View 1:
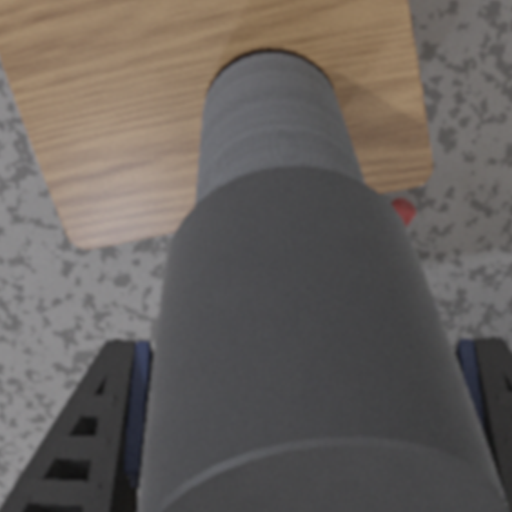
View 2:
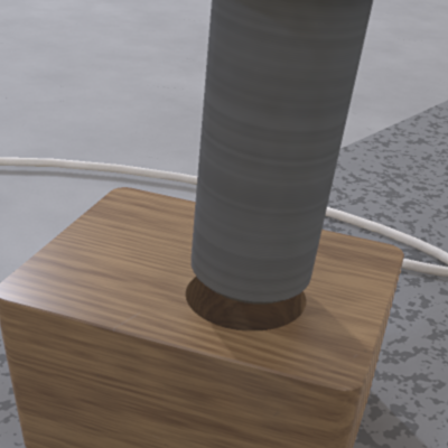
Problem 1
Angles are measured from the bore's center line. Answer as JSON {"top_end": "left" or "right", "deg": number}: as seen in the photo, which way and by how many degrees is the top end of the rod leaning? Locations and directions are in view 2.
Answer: {"top_end": "right", "deg": 3.1}

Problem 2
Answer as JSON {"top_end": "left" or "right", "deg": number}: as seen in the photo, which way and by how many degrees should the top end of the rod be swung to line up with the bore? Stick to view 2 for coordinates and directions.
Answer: {"top_end": "left", "deg": 3.1}

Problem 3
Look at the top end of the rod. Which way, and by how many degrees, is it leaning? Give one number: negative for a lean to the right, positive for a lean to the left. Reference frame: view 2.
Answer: -3.1°

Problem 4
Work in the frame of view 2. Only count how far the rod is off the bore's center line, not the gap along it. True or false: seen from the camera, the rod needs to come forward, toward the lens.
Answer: True

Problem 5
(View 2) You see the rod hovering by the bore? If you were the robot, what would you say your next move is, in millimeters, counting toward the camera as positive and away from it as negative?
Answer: +1.2 mm

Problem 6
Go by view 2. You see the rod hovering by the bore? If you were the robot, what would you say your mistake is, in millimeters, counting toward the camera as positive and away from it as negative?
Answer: -1.2 mm

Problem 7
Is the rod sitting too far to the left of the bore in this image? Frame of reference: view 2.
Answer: No
